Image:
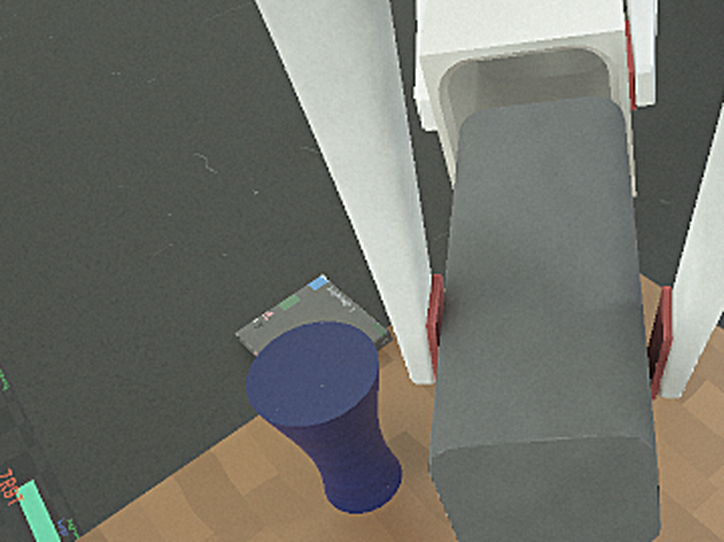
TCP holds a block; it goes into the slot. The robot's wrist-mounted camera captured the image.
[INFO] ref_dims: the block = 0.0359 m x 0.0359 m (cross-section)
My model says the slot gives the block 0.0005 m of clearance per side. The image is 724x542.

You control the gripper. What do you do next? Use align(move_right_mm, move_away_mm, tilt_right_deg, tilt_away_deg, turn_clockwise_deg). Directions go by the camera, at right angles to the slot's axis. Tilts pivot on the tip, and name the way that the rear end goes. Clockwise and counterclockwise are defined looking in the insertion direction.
align(-3.2, 0.1, 0, 0, 0)
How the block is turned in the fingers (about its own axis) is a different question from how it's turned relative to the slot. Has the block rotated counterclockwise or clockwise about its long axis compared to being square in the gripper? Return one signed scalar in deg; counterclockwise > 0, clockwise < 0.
9
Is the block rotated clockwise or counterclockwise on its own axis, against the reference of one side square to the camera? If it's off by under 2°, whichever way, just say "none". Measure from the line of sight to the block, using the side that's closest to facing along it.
Counterclockwise
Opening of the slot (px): (534, 131)
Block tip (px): (548, 171)
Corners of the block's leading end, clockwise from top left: (452, 112), (623, 91), (632, 223), (483, 239)
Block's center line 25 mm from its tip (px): (548, 247)
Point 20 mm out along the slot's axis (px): (533, 185)
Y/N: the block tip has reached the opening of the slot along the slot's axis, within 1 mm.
No
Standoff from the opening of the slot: 15 mm
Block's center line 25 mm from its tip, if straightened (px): (547, 247)
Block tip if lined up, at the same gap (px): (533, 171)
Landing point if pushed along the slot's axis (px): (548, 130)
